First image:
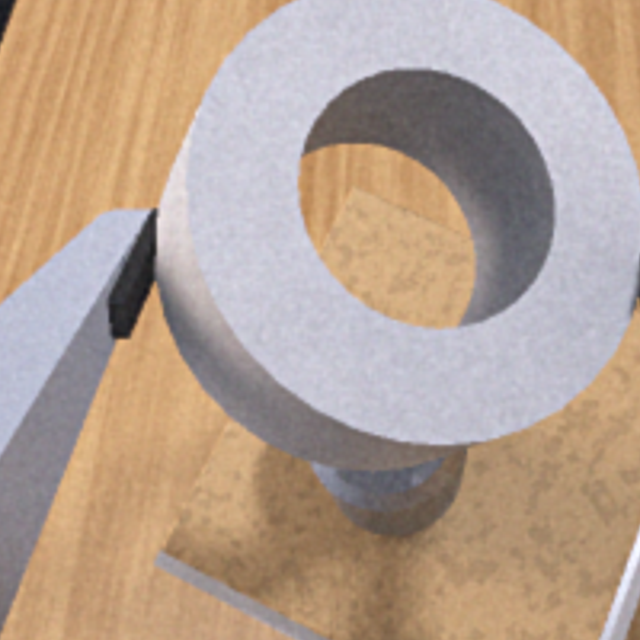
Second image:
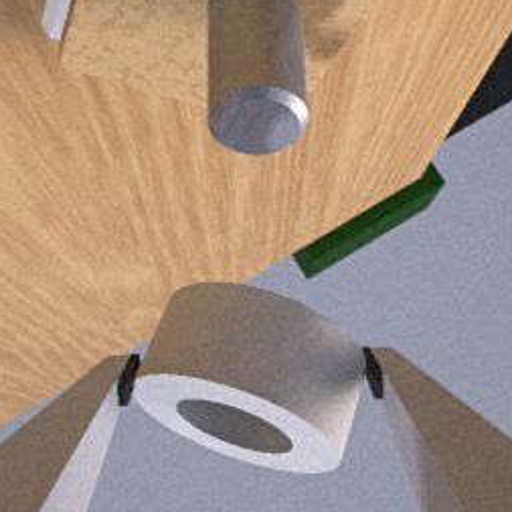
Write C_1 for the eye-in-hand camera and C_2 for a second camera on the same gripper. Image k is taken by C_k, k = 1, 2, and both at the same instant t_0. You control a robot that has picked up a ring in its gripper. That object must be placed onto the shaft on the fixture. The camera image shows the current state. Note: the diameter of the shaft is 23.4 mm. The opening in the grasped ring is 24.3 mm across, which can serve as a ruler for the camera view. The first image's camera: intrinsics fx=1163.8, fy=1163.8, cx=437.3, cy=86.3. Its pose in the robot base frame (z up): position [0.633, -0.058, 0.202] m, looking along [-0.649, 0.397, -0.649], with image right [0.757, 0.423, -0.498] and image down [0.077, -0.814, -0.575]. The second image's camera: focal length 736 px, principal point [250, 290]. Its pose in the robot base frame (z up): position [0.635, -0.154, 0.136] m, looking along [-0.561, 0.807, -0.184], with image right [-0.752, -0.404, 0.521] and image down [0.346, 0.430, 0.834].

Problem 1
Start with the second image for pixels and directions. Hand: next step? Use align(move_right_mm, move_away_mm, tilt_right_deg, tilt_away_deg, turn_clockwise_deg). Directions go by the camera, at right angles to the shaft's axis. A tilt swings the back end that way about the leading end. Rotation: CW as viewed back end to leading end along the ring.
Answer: align(-0.1, -8.3, 20, 2, 0)
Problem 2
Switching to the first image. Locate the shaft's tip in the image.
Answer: [385, 420]
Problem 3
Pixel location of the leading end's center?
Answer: [366, 253]
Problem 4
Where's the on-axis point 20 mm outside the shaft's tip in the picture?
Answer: [378, 390]
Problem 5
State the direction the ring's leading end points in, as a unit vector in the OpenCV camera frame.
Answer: [-0.34, 0.39, 0.86]
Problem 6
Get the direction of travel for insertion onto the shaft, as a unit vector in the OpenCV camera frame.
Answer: [0.00, 0.44, 0.90]
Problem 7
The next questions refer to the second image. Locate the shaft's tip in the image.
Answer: [258, 128]
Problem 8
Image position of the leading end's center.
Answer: [265, 339]
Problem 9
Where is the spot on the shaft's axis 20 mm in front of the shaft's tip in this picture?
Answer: [260, 201]
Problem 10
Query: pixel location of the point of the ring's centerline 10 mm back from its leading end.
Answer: [250, 382]
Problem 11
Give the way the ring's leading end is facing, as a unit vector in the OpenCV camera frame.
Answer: [0.32, -0.83, 0.45]
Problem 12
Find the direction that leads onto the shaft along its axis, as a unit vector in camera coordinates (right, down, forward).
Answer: [-0.02, -0.89, 0.46]
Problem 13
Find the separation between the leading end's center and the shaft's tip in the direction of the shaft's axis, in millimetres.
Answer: 48.8 mm
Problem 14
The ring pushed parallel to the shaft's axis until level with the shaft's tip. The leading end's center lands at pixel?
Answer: [259, 151]
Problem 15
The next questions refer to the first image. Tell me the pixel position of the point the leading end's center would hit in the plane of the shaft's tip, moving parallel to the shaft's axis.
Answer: [385, 359]
